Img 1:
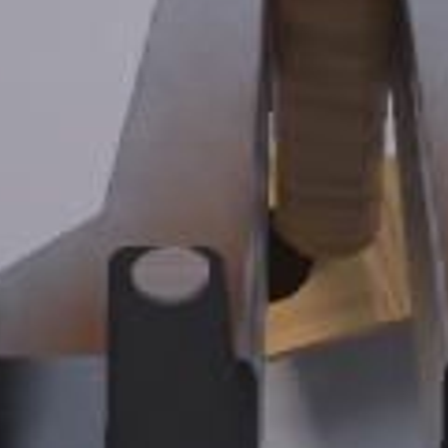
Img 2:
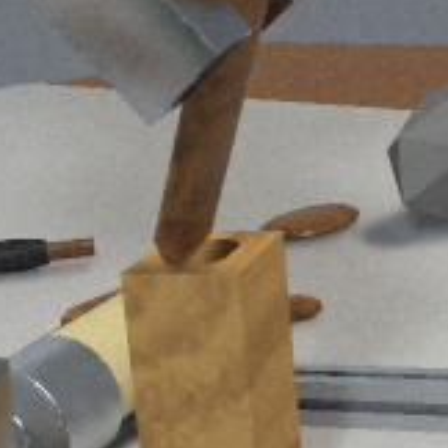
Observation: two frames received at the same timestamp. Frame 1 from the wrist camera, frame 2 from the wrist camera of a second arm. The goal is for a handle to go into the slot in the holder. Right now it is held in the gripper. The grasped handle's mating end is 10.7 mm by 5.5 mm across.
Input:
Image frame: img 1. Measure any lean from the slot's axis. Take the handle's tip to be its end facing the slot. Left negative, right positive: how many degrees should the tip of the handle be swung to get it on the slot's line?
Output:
12°
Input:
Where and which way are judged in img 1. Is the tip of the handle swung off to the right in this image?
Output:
No.
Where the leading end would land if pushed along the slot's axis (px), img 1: (332, 242)
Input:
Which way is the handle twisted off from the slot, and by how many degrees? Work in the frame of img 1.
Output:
Clockwise, 19°
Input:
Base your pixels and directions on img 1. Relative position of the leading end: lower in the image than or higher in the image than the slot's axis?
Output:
Higher
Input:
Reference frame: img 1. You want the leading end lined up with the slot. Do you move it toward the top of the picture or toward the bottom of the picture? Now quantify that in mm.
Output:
2 mm down
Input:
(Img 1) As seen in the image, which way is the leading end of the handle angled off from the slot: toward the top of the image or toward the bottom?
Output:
bottom
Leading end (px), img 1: (327, 242)
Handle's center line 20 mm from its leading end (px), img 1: (329, 139)
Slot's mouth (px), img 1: (247, 261)
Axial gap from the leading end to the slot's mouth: 2 mm
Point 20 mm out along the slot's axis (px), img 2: (193, 128)
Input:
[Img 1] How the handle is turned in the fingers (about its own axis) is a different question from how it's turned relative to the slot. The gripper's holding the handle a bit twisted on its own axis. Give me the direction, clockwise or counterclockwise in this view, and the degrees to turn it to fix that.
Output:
Counterclockwise, 7°
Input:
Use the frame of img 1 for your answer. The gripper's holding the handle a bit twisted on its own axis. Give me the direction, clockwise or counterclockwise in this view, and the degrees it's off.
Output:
Clockwise, 7°
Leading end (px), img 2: (178, 253)
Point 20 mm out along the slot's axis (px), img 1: (191, 262)
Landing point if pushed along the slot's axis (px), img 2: (180, 269)
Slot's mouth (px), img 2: (205, 251)
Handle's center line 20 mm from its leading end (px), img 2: (202, 150)
